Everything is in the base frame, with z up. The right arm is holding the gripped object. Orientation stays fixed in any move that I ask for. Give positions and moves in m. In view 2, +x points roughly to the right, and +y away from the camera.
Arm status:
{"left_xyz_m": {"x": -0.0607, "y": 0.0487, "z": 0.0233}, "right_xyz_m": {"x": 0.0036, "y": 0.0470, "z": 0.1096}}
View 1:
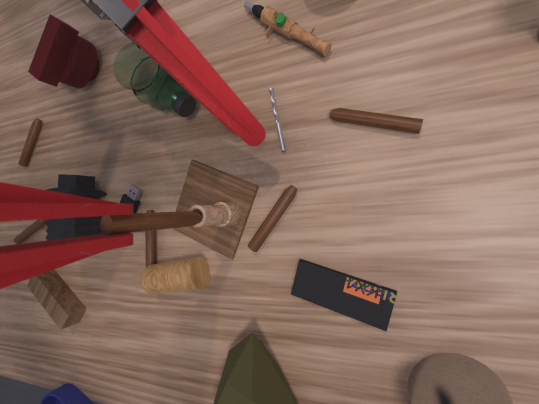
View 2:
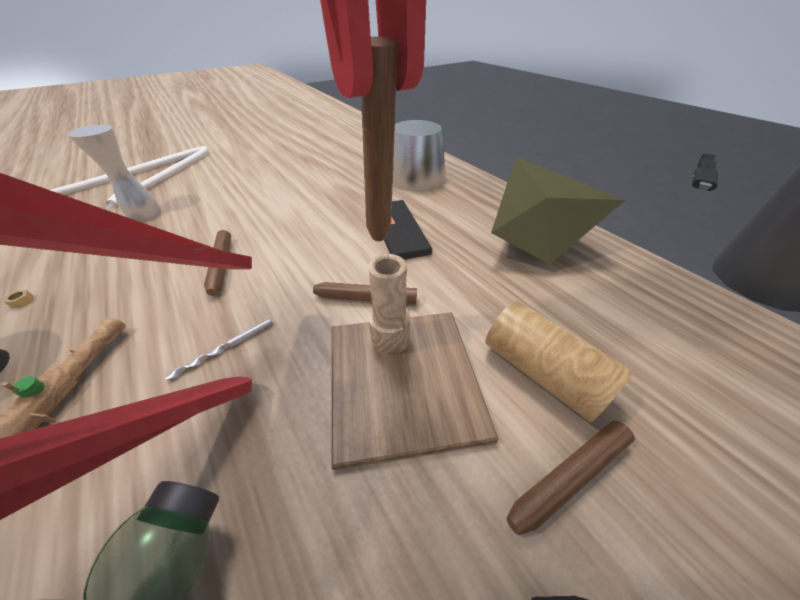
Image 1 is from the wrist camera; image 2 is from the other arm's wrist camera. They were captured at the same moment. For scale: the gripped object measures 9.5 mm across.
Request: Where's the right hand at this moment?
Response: {"x": 0.0036, "y": 0.0470, "z": 0.1096}
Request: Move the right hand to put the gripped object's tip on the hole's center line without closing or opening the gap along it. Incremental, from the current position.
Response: {"x": 0.0023, "y": -0.0077, "z": 0.0000}
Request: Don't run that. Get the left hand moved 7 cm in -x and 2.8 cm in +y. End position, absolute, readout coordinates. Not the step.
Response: {"x": -0.1307, "y": 0.0767, "z": 0.0233}
